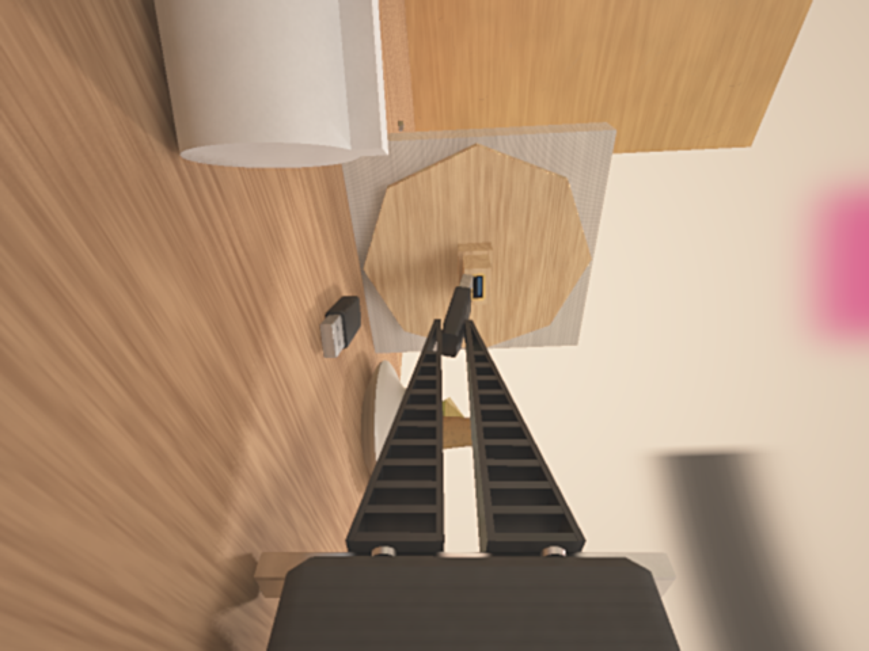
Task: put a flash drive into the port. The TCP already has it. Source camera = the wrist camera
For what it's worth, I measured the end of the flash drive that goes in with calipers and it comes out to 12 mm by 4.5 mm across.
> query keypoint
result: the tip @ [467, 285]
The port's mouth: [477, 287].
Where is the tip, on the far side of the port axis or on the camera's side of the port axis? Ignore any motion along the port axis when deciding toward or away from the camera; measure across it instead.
Camera's side

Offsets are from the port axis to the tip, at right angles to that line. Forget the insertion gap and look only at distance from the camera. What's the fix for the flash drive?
Move it away from the camera.

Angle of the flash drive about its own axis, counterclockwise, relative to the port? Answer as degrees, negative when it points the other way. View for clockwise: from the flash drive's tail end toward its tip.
-4

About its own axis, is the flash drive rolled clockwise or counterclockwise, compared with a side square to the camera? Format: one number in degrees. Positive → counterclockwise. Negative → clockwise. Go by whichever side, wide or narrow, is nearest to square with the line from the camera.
11

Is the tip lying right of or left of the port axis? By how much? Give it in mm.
4.6 mm left

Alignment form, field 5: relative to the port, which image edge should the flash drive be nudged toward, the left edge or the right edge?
Right edge

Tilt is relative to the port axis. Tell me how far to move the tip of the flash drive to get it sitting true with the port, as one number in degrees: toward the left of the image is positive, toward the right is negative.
12°

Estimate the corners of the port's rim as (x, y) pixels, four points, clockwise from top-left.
[472, 275], [483, 275], [483, 298], [472, 298]

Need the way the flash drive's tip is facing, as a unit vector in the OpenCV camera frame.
[0.21, -0.59, 0.78]

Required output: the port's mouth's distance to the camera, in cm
20.3 cm

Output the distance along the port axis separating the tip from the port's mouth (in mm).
3.1

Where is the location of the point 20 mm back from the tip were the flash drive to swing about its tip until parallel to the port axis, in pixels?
[470, 311]

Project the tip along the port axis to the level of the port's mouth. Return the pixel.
[467, 282]

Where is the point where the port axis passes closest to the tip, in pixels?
[478, 290]

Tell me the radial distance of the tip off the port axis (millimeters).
5.8
